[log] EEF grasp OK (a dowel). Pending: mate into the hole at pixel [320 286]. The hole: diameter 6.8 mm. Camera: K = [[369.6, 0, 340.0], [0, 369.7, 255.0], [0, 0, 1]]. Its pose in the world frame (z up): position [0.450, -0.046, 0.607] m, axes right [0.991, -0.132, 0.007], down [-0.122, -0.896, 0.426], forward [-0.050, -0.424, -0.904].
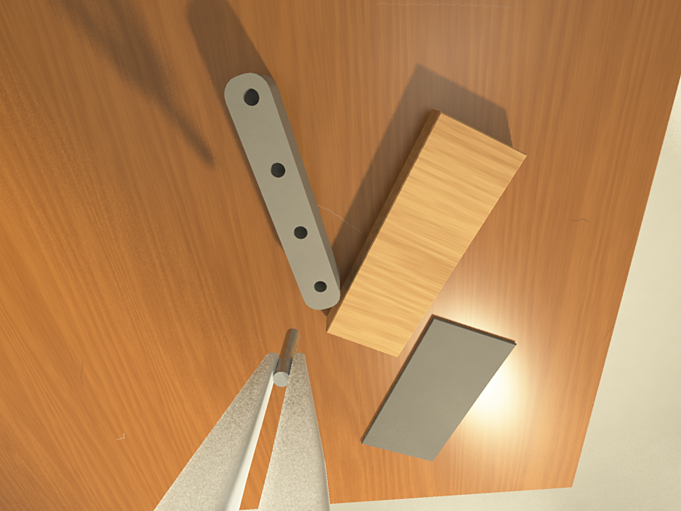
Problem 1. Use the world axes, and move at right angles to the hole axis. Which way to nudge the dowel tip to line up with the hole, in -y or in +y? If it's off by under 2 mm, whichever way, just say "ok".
+y
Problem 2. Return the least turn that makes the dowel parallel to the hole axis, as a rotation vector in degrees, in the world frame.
[8, -1, 0]
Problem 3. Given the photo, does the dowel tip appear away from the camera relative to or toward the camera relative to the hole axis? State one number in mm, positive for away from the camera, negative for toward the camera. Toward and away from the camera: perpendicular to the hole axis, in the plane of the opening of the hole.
8
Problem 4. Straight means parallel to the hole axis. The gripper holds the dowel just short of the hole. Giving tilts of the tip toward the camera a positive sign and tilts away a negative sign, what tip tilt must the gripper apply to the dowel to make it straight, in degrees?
+8°
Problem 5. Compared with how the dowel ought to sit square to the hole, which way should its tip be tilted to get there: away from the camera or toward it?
Toward it
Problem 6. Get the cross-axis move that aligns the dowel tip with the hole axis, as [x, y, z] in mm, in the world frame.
[12.0, 4.8, 0.0]
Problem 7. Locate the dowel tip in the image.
(292, 334)
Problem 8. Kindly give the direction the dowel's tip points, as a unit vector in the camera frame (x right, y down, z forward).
[0.00, -0.29, 0.96]
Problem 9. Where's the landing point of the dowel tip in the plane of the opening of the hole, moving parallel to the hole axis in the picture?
(299, 297)
